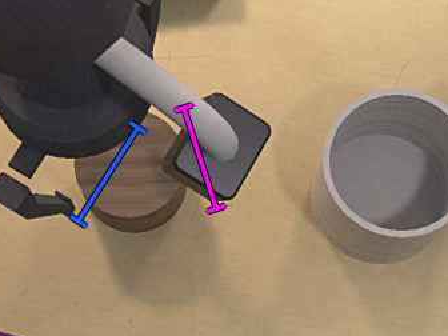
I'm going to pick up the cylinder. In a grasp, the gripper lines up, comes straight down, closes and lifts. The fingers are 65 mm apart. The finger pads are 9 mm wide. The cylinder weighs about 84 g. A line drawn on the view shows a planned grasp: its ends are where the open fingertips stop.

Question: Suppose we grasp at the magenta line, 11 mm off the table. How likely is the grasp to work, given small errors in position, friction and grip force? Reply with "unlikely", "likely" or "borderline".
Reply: unlikely
